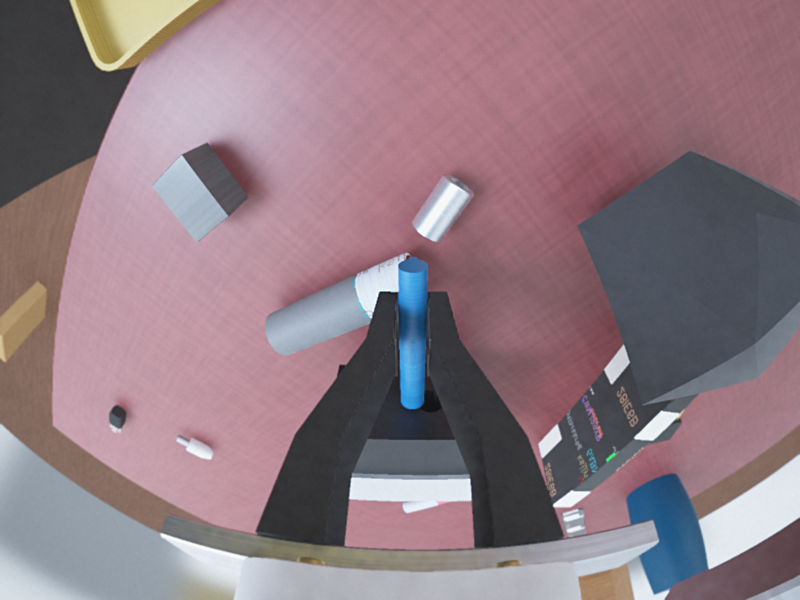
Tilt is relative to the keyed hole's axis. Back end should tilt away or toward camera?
toward
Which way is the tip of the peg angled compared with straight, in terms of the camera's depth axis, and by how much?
Toward the camera, 2°
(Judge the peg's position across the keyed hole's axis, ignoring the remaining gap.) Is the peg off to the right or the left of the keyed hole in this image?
The left
